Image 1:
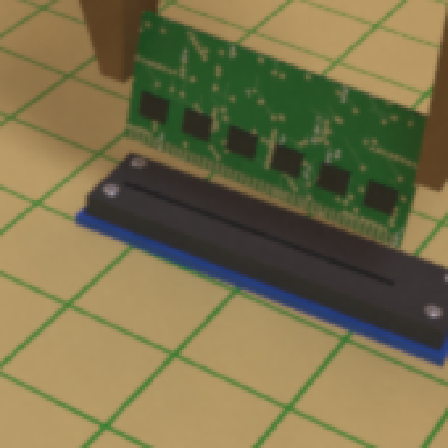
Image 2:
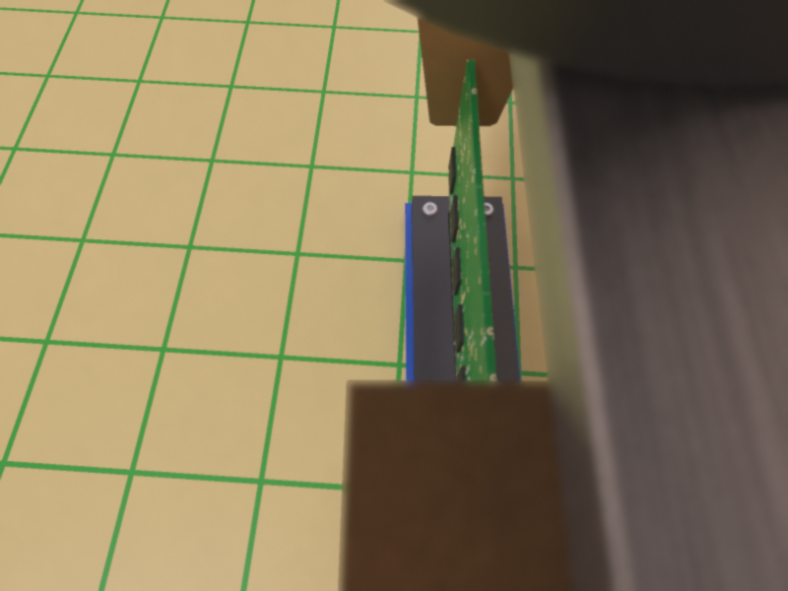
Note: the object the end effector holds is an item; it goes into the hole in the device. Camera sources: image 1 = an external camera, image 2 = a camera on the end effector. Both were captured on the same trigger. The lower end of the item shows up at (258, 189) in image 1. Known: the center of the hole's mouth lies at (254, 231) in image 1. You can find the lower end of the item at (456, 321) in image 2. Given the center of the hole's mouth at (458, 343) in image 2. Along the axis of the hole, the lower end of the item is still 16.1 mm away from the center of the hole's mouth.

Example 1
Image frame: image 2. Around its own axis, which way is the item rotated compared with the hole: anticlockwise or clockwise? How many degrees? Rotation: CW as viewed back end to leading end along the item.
0 deg
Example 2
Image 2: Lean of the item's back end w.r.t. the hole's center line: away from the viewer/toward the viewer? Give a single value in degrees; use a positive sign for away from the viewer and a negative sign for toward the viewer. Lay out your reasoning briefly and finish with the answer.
If it were straight, the item would be seen about 24° from end-on
It's seen about 21° from end-on
Its back end leans 24 - 21 = 3° toward the viewer, so its leading end points away from the viewer
Answer: -3
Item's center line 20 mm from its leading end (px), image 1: (270, 132)
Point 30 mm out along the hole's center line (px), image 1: (267, 145)
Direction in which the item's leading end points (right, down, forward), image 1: [-0.10, 0.79, 0.60]
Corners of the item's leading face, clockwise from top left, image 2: (448, 183), (453, 183), (467, 495), (460, 495)
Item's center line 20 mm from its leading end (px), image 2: (467, 290)
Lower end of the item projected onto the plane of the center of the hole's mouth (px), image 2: (450, 343)
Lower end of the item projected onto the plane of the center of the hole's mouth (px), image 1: (250, 235)
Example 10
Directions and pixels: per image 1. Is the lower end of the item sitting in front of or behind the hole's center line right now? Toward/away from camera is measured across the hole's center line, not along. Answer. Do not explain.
In front
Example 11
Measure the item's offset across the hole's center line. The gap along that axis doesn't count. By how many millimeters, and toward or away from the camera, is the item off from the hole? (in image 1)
2.0 mm toward the camera.
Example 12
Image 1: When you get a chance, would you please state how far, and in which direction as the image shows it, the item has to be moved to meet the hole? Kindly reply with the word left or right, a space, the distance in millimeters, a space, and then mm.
right 0.8 mm
